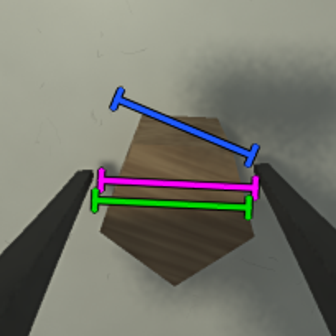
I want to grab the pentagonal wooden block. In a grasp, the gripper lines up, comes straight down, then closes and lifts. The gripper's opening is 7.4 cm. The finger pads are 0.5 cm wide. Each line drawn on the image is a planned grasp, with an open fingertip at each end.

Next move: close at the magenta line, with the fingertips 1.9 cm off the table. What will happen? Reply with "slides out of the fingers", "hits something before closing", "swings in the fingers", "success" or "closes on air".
success
